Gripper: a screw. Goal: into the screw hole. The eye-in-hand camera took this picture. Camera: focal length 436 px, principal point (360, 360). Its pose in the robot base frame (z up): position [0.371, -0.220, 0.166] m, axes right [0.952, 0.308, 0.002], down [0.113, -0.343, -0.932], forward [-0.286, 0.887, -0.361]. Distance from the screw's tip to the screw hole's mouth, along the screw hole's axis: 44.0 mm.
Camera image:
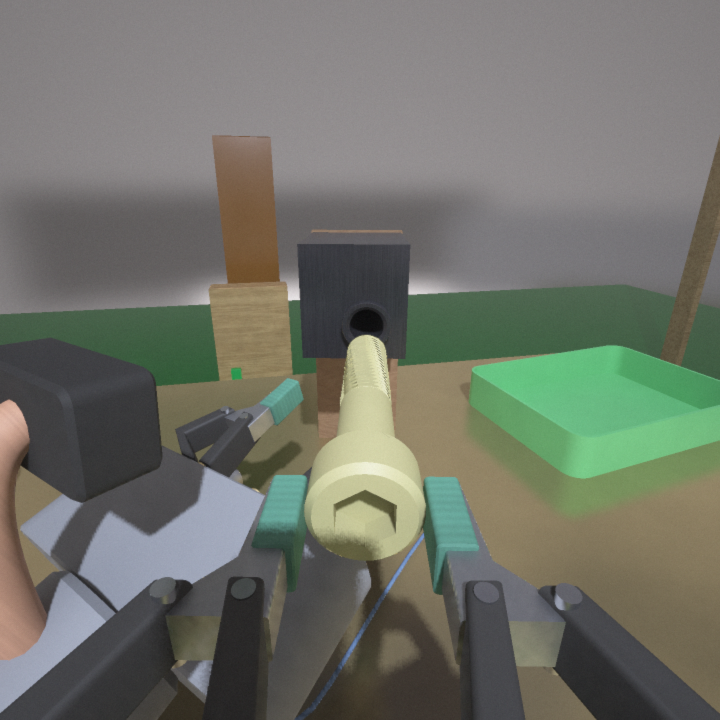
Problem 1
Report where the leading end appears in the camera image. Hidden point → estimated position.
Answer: (366, 352)
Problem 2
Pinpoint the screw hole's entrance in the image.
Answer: (366, 327)
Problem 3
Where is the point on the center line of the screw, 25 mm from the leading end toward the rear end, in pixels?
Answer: (366, 371)
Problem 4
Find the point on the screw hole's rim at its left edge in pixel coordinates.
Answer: (349, 326)
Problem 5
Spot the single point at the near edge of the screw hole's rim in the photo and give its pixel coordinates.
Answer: (366, 310)
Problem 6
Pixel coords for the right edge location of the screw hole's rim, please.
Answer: (383, 327)
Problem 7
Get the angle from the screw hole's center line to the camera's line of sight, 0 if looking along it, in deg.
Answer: 17
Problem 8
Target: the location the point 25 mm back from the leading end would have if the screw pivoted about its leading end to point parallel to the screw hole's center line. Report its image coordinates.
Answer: (366, 371)
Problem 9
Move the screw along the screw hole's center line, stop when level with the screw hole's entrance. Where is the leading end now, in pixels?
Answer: (366, 327)
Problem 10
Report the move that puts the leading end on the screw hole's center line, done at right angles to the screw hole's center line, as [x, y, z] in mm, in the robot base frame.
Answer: [0.0, 0.0, 0.2]
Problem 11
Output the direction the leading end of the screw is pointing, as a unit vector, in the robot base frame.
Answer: [-0.29, 0.96, 0.00]
